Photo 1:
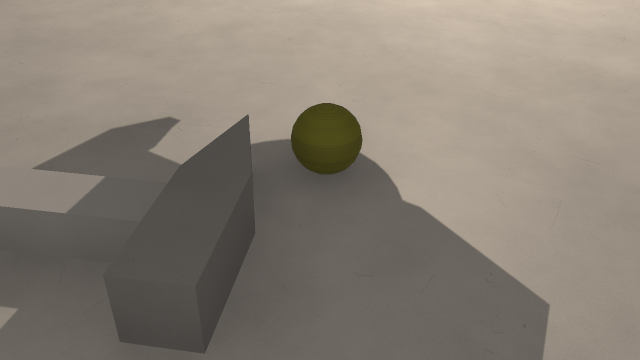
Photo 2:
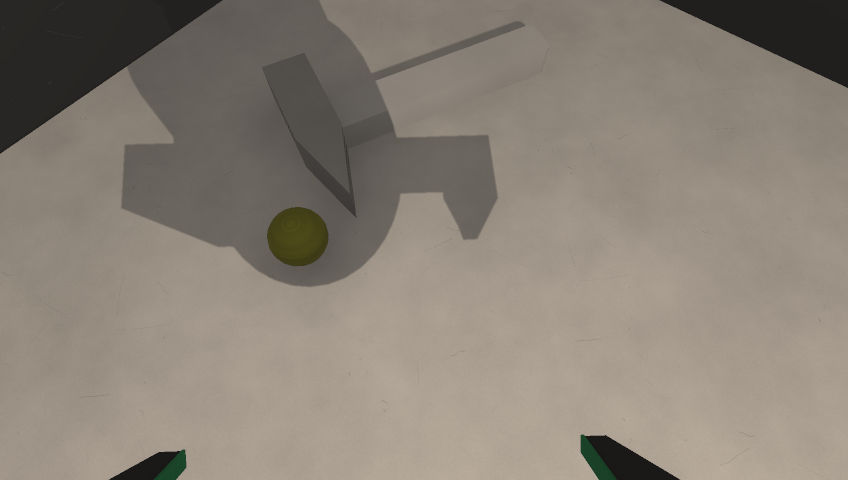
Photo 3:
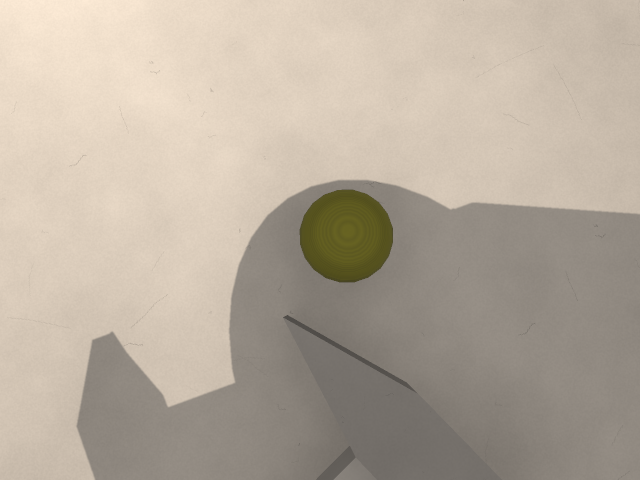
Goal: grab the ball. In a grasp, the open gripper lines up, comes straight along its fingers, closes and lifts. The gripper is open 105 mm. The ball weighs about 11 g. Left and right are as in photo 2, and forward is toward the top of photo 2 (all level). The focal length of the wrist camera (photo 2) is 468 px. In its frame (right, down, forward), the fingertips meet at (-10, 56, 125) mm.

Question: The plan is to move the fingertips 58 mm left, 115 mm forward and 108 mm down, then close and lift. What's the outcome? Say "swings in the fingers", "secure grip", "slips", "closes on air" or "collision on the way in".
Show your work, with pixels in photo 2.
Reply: Open fingertips: (213, 241) and (395, 235)
Their height above the table: 6 mm
Way in: clear.
The fingers overlap it by 28 mm from their tips.
Width at the pads: 32 mm
Once gripped, the pads press on it head-on.
Weight: about 11 g
Center of mass: (298, 236)
The pads can hold that.
Answer: secure grip

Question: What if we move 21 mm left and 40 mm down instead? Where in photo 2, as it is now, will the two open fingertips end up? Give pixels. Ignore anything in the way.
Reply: (178, 459) and (483, 447)

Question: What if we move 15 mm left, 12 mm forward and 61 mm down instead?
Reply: (225, 425) and (491, 415)

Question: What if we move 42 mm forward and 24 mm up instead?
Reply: (180, 276) and (584, 263)

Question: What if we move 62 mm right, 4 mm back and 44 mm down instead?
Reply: (422, 471) and (721, 460)

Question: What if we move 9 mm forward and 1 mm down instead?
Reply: (195, 422) and (574, 408)
